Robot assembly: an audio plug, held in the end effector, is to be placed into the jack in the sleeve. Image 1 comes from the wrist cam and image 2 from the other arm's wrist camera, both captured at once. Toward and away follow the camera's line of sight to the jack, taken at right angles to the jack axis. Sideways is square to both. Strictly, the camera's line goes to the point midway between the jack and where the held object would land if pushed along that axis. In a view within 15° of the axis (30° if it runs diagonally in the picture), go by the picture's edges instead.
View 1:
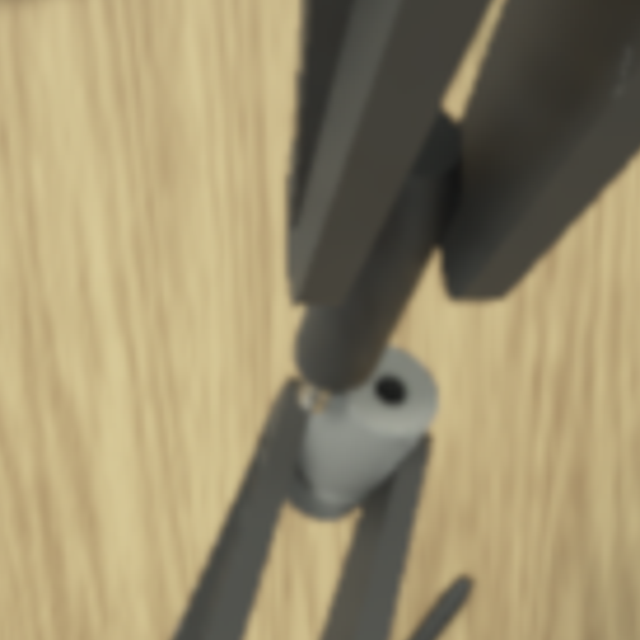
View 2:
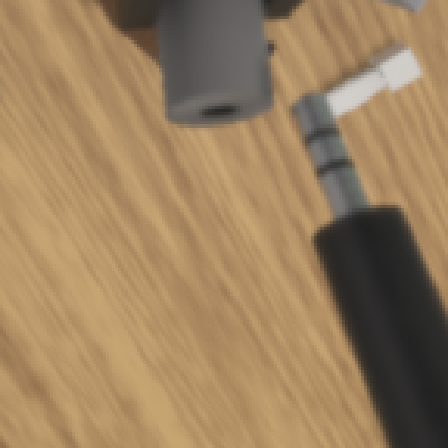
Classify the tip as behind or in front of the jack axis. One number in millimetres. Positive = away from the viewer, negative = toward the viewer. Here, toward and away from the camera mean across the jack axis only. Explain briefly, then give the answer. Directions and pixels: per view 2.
View 2: tip at (306, 99), jack at (219, 110)
View 1: tip at (317, 398), jack at (390, 390)
Let g be the gap along the axis, d the offset away from view 2's camera, and s the offset to the right in view 2
s ≈ 8.4 mm
In view 2 it looks 0.1 mm out along the axis: 0.95 g + 0.3 d - 0.01 s = 0.1
In view 1 it looks -5.4 mm across the axis (right is positive): -0.53 d - 0.85 s = -5.4
Solving: g = 1.2 mm, d = -3.3 mm
So: -3.3

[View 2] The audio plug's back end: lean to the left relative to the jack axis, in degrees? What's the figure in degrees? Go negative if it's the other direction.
-11

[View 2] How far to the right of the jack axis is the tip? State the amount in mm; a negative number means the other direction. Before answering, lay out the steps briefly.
Tip at (306, 99), jack at (219, 110)
Gap along the axis ≈ 1.2 mm
Pushed straight in, it lands at (305, 88)
Its miss has a component of 88.0 px to the right
Scale that way ≈ 10.48 px/mm
Offset = 88.0 / 10.48 = 8.4 mm
So: 8.4

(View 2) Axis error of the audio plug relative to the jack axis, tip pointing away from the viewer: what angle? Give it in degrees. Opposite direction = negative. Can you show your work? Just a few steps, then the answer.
If it were straight, the audio plug would be seen about 73° from end-on
It's seen about 62° from end-on
Its back end leans 73 - 62 = 11° toward the viewer, so its tip points away from the viewer
So: 11
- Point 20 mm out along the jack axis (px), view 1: (471, 286)
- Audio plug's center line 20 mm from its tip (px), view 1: (345, 328)
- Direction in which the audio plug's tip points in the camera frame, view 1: [0.03, 0.19, 0.98]
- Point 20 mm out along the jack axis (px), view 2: (241, 305)
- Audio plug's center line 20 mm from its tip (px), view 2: (381, 288)
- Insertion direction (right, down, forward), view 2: [-0.05, -0.97, 0.22]
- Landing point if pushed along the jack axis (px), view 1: (313, 404)

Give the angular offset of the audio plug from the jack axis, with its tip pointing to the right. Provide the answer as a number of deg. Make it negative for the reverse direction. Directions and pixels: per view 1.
4

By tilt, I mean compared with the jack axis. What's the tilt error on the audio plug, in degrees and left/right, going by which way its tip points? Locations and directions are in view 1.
4° right
